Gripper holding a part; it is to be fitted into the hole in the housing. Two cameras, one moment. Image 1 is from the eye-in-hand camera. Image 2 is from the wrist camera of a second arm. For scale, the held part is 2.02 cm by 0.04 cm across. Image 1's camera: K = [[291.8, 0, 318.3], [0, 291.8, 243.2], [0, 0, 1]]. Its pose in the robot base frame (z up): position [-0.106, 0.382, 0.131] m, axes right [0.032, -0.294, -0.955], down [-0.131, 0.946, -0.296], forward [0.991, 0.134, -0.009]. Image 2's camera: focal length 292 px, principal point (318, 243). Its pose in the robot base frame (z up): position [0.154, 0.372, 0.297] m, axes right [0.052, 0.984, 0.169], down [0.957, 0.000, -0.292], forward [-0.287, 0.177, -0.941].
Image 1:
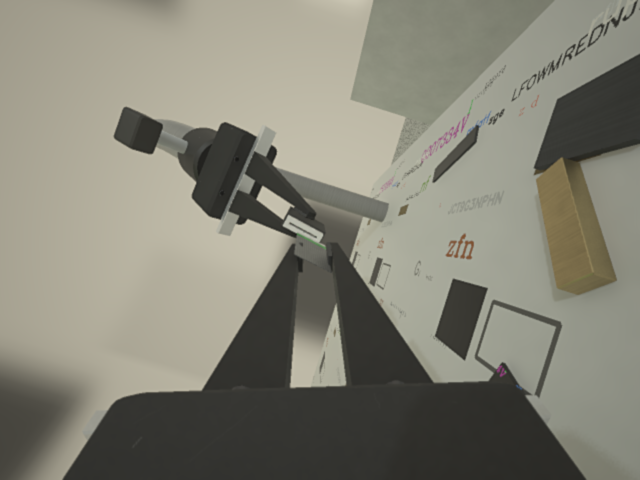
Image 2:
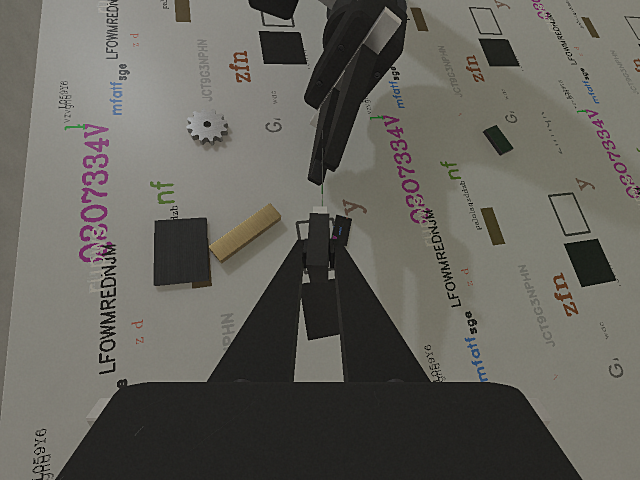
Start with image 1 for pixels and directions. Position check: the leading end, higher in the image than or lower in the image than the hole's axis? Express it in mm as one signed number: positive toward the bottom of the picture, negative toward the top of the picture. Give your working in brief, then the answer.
Leading end at (311, 238), hole at (303, 230)
Gap along the axis ≈ 10.3 mm
Pushed straight in, it lands at (311, 234)
Its miss has a component of 4.3 px toward the bottom of the picture
Scale that way ≈ 1.42 px/mm
Offset = 4.3 / 1.42 = 3.0 mm
Answer: 3.0

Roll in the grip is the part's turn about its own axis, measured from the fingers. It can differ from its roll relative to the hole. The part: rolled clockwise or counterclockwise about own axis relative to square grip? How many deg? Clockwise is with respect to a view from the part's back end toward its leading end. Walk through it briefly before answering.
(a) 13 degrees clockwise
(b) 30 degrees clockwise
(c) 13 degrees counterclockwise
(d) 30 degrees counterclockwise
Across its leading end, its midline runs from (297, 231) to (324, 245)
Square in the fingers, that would run from (296, 239) to (325, 238)
So it's rolled about 30° clockwise
Answer: b

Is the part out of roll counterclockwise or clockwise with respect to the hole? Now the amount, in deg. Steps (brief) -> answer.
Across its leading end, its midline runs from (297, 231) to (324, 245)
Matched to the hole, that would run from (298, 231) to (324, 245)
So it's rolled about 1° counterclockwise
Answer: 1 degree counterclockwise

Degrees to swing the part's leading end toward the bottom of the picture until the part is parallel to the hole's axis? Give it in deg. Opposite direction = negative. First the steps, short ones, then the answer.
Leading end at (311, 238)
50 mm back along its center line: (313, 261)
If it were straight, that would be at (311, 265)
The difference has a component of 3.2 px toward the top of the picture
At about 1.95 px/mm, that's 3.2 / 1.95 = 1.6 mm
Its back end leans asin(1.6 / 50) = 2° that way, so its leading end points toward the bottom of the picture
Answer: -2
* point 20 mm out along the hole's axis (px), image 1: (302, 238)
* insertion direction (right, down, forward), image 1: [-0.02, -0.27, 0.96]
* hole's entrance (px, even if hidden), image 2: (321, 218)
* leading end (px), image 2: (322, 208)
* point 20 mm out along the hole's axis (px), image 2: (322, 189)
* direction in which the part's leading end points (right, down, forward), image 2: [-0.01, 0.92, -0.40]
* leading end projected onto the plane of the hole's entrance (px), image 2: (321, 223)

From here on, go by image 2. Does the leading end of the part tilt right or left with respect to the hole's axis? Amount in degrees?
2 degrees right

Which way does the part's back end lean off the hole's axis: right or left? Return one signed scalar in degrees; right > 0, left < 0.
-2
